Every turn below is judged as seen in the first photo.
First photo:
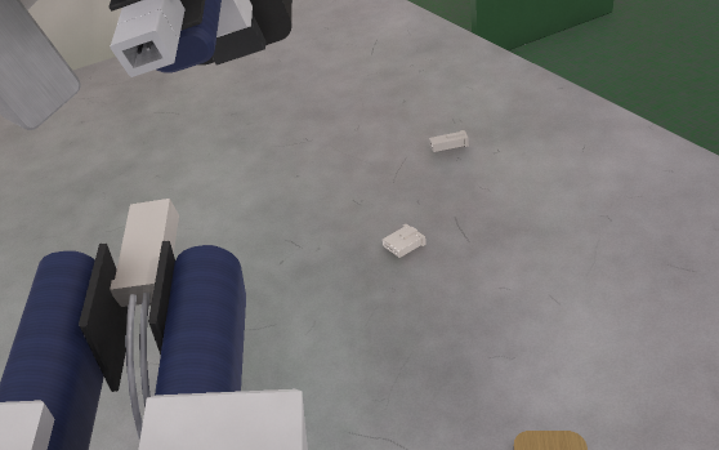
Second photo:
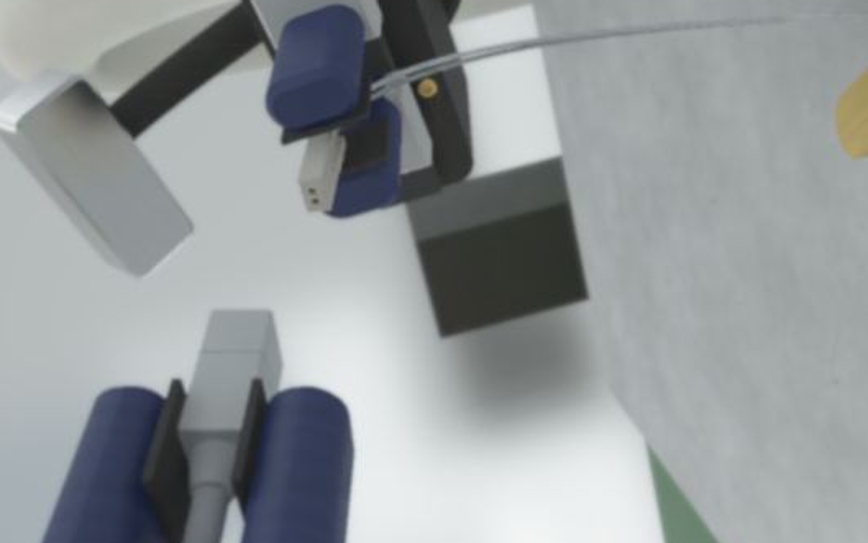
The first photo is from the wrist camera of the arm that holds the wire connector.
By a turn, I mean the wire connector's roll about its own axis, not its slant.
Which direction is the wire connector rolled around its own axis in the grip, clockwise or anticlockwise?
Anticlockwise
